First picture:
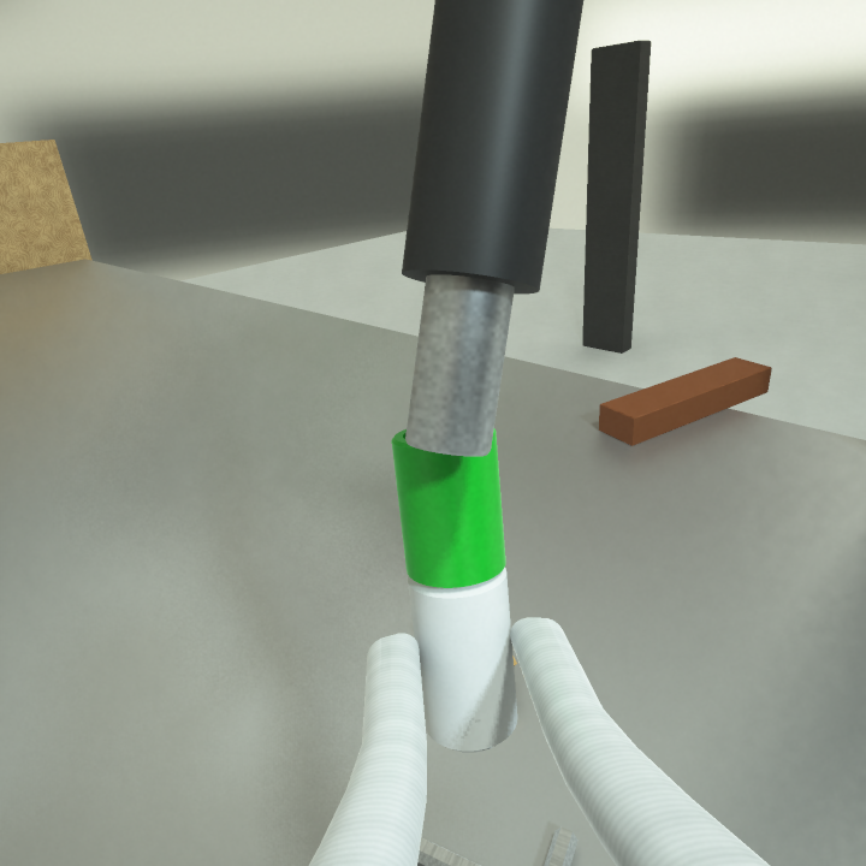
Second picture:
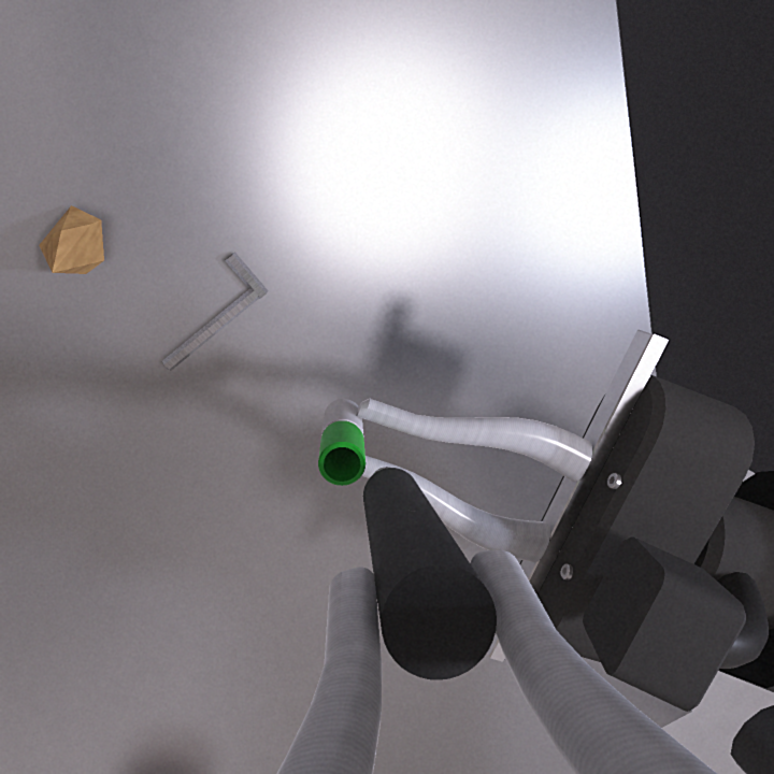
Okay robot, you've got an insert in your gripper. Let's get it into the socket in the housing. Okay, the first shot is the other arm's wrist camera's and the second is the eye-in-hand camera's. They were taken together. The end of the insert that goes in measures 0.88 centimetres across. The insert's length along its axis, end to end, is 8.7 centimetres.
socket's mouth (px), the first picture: [443, 431]
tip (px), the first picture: [447, 448]
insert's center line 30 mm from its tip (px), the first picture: [489, 143]
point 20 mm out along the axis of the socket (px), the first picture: [427, 265]
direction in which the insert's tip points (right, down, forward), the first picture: [-0.13, 0.98, 0.13]
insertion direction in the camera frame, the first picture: [0.10, 0.97, 0.23]
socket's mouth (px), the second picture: [342, 464]
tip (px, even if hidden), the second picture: [386, 482]
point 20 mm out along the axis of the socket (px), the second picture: [341, 498]
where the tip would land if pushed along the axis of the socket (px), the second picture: [386, 480]
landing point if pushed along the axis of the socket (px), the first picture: [448, 459]
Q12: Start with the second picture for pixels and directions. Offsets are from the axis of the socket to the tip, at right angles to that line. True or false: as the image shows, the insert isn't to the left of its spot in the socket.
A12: True
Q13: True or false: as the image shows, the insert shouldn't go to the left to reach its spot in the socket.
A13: False
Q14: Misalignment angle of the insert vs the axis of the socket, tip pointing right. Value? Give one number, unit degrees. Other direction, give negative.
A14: -1
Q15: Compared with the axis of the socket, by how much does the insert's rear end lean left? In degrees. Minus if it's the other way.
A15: -1
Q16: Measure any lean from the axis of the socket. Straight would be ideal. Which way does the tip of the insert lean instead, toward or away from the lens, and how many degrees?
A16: Away from the lens, 14°
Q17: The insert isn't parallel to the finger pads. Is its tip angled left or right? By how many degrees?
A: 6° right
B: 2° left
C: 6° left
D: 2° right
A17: B
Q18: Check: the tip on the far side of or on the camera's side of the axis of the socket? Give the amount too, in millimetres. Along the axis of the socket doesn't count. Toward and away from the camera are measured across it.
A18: far side, 5.8 mm
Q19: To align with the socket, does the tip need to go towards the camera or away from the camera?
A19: towards
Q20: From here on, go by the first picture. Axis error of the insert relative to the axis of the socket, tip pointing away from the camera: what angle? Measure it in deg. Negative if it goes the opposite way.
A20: -6
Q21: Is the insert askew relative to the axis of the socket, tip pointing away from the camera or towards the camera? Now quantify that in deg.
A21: towards, 6°
